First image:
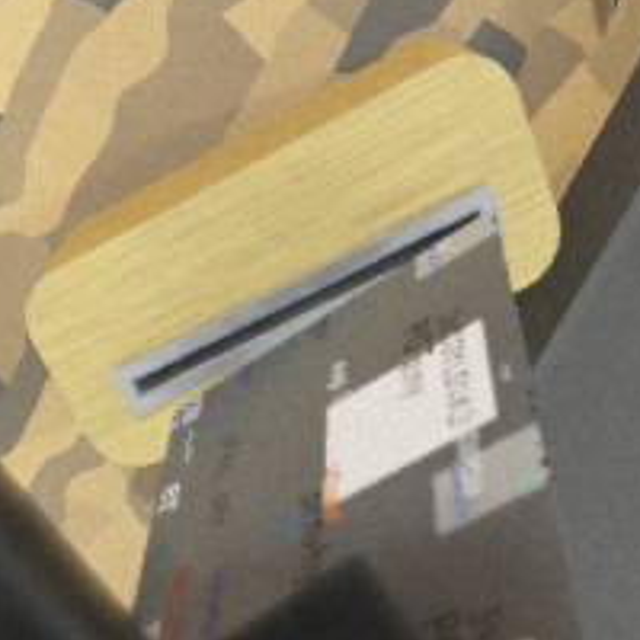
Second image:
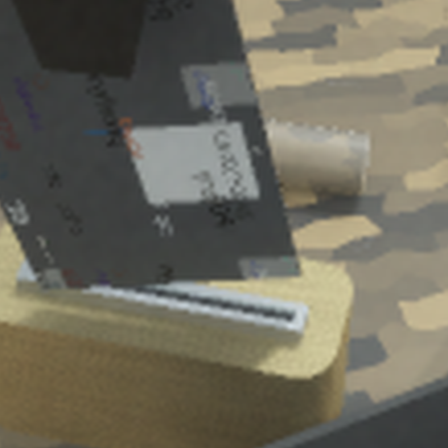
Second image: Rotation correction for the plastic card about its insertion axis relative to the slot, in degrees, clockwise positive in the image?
+10

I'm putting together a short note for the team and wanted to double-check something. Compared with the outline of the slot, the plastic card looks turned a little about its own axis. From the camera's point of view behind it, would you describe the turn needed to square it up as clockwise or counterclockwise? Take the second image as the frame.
Clockwise

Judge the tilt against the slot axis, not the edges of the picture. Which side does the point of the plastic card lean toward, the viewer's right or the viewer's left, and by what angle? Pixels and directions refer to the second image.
The viewer's right, 11°

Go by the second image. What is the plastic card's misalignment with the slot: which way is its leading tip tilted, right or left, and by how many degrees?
Right, 11 degrees

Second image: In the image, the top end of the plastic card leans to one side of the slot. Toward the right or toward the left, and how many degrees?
Toward the left, 11°

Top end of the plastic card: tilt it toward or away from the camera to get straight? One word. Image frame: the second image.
away

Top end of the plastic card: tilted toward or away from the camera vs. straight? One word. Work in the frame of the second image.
toward

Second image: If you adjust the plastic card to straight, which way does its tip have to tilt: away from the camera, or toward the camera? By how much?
Toward the camera, 6 degrees

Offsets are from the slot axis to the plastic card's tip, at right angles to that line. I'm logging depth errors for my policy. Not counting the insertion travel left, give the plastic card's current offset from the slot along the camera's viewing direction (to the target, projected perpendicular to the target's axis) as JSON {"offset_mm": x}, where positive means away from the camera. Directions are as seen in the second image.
{"offset_mm": -2.2}

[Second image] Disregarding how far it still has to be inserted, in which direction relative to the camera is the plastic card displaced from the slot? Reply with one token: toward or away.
toward

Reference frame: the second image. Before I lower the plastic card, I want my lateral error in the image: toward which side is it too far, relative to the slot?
The right.
